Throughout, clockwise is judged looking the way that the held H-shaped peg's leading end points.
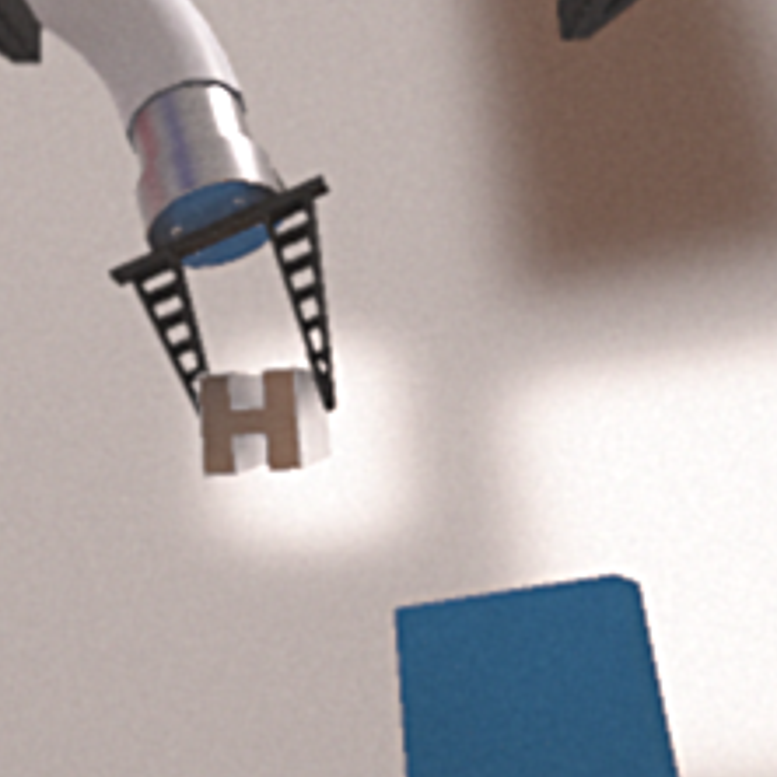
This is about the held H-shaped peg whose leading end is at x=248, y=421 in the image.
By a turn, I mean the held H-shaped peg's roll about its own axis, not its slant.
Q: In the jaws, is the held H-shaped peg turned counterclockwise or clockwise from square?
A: counterclockwise
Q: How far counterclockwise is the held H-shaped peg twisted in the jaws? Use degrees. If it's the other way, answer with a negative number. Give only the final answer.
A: +18
